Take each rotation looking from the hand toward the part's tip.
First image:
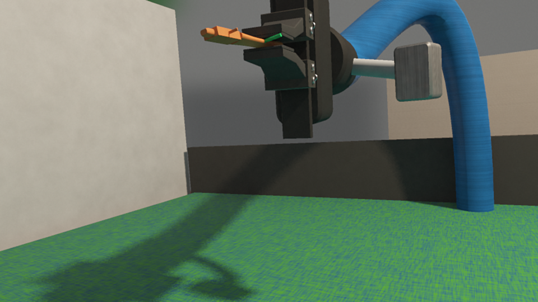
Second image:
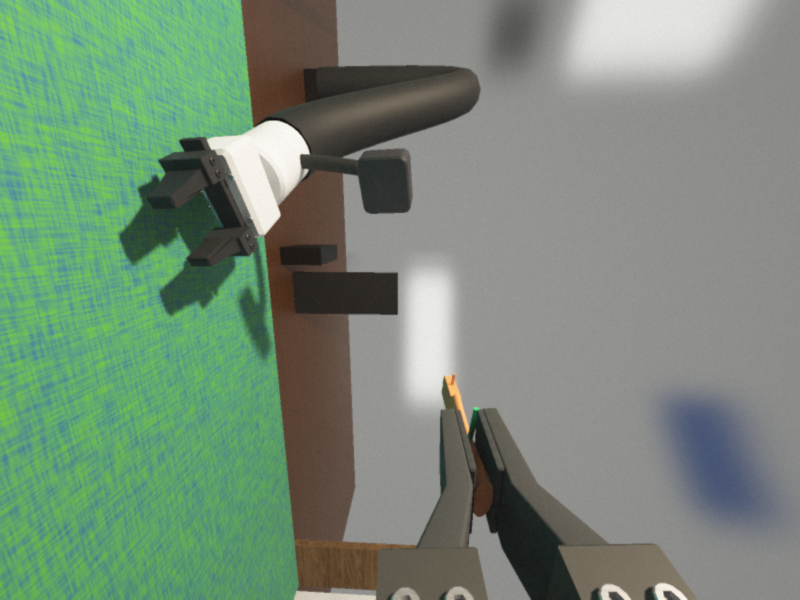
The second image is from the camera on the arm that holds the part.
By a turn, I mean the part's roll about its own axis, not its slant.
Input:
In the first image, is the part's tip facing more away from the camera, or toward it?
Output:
toward
